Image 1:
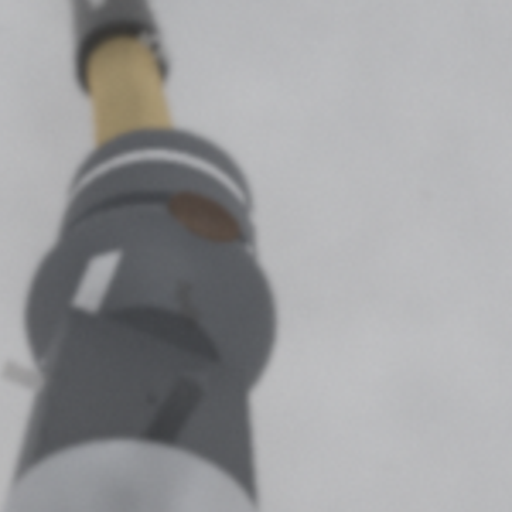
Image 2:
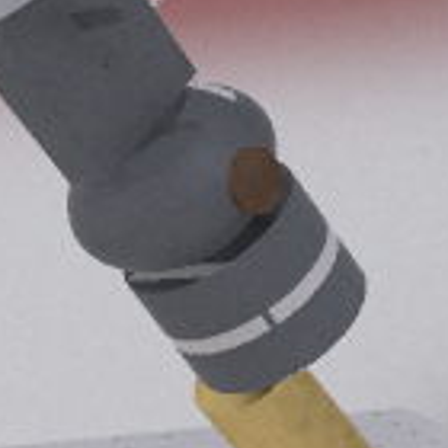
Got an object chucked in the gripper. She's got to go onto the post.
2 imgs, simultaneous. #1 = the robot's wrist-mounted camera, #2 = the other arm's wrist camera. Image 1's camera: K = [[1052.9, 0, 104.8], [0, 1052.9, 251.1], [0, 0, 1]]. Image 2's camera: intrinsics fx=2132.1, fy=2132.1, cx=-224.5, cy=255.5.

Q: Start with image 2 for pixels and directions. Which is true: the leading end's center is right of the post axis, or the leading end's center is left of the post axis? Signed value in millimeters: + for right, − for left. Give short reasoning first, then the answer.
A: Leading end at [282, 327], post at [229, 359]
Gap along the axis ≈ 1.8 mm
Pushed straight on, it lands at [292, 340]
Its miss has a component of 60.8 px right
Scale that way ≈ 10.72 px/mm
Offset = 60.8 / 10.72 = 5.7 mm
=> +5.7
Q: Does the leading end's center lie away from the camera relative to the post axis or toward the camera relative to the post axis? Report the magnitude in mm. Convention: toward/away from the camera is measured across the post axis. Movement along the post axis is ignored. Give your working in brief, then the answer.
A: Image 2: leading end at [282, 327], post at [229, 359]
Image 1: leading end at [159, 211], post at [157, 264]
Let g be the gap along the axis, d the offset away from image 2's camera, and s the offset to the right in image 2
s ≈ 5.7 mm
In image 2 it looks -0.7 mm out along the axis: 0.81 g + 0.58 d - 0.01 s = -0.7
In image 1 it looks 1.1 mm across the axis (right is positive): -0.91 d - 0.41 s = 1.1
Solving: g = 1.9 mm, d = -3.8 mm
=> Toward, 3.8 mm
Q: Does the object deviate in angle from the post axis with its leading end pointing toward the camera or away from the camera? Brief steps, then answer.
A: Leading end at [282, 327]
30 mm back along its center line: [102, 84]
If it were straight, that would be at [103, 106]
The difference has a component of 20.8 px away from the camera
At about 5.36 px/mm, that's 20.8 / 5.36 = 3.9 mm
Its rear end leans asin(3.9 / 30) = 7° that way, so its leading end points toward the camera
=> Toward
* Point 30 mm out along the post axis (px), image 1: [192, 456]
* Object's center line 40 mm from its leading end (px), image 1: [133, 510]
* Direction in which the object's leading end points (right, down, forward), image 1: [0.09, -0.51, 0.86]
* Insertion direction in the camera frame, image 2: [0.62, 0.66, 0.43]
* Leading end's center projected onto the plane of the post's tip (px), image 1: [157, 203]
